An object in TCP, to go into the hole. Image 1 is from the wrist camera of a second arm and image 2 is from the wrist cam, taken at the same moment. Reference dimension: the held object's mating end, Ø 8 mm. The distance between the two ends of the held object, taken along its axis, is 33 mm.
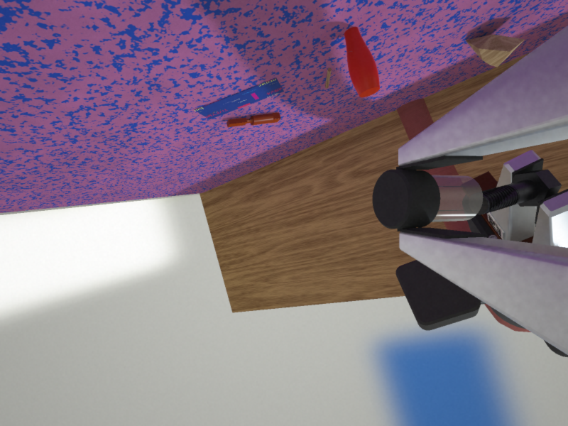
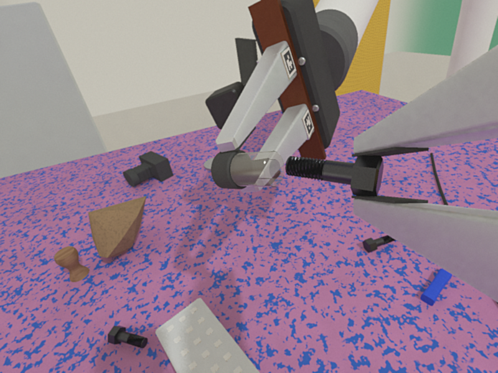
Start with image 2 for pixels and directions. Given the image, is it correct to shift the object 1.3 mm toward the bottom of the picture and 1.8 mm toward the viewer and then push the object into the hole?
No. That move goes the wrong way. Swing the object's tail end 8° toward the top of the picture and 7° toward the viewer, pivoting on its leading end. Shift the object 1.3 mm toward the bottom of the picture and 1.8 mm away from the viewer. Then push it straight in.

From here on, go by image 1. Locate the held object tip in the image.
[478, 203]

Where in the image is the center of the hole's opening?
[462, 198]

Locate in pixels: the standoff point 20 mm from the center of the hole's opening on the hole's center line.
[504, 197]

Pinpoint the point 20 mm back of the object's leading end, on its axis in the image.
[518, 192]

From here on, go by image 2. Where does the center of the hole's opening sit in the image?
[275, 169]

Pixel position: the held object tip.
[289, 165]

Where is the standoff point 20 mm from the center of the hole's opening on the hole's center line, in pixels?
[320, 168]

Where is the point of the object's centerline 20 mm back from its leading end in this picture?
[341, 172]

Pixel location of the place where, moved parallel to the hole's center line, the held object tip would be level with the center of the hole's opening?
[272, 166]

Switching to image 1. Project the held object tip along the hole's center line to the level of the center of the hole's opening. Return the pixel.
[460, 204]

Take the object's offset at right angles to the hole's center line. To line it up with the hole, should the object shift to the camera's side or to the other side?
the camera's side

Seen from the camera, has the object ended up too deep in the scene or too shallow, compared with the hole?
Too deep
